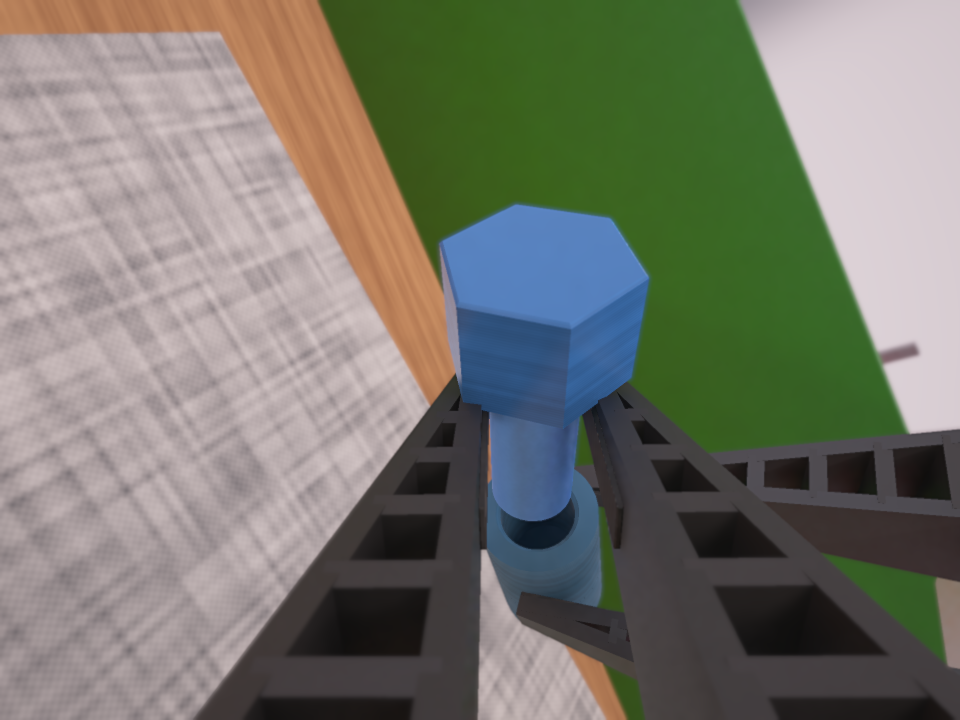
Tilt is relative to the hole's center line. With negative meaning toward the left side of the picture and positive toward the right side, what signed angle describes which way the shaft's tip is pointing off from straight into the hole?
-8°

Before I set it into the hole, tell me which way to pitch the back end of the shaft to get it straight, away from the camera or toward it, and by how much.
Toward the camera by 6°

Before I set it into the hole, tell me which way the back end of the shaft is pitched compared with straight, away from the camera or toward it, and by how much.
Away from the camera by 6°
